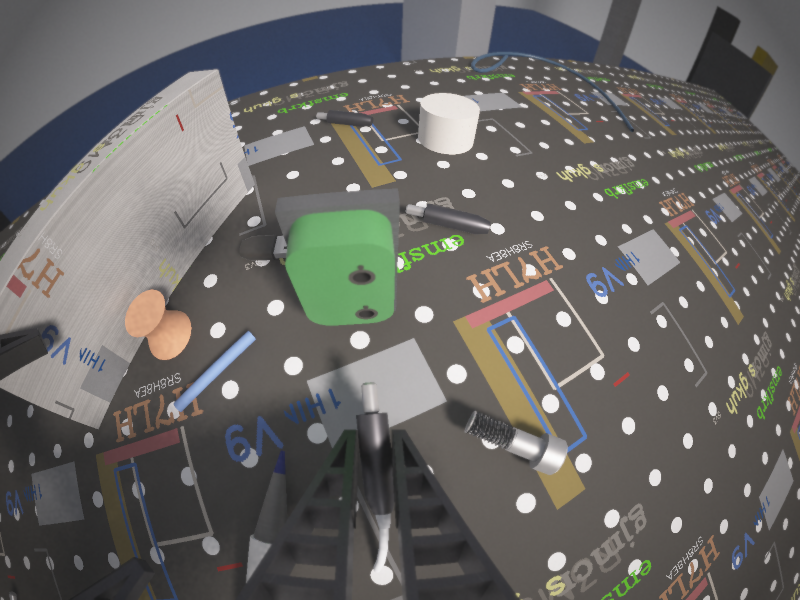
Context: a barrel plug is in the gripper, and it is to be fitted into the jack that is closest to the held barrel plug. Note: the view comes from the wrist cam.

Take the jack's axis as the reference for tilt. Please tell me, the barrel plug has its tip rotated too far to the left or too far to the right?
Too far to the left.
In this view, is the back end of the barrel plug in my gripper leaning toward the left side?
No
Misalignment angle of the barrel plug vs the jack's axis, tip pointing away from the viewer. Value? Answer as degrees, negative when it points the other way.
-12.7
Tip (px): [368, 382]
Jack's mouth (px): [366, 313]
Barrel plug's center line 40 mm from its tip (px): [380, 494]
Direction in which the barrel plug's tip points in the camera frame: [-0.10, -0.95, 0.30]
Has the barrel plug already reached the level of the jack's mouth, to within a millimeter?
No
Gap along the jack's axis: 27.3 mm
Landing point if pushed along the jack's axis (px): [365, 313]
